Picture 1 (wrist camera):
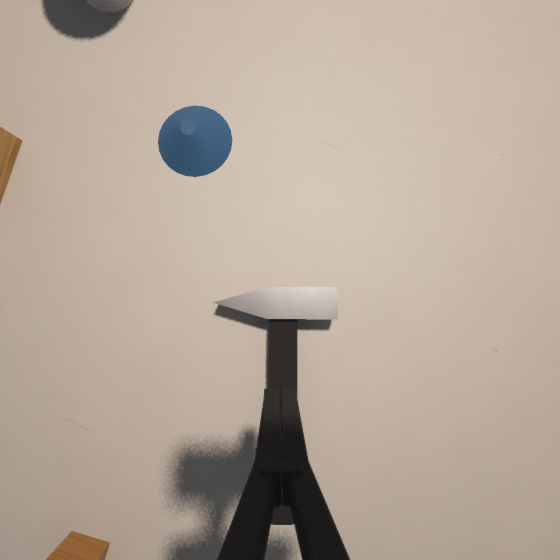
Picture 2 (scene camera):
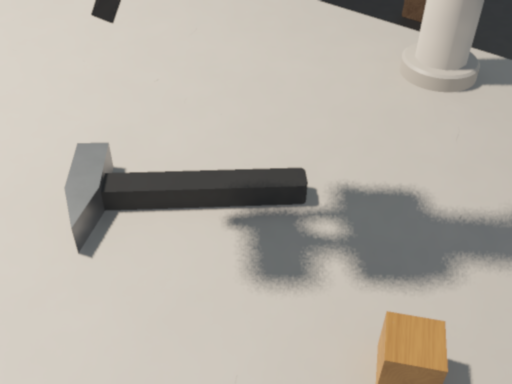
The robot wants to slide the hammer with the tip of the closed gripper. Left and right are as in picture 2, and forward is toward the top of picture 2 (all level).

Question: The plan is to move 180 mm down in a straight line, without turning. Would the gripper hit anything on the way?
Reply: Yes
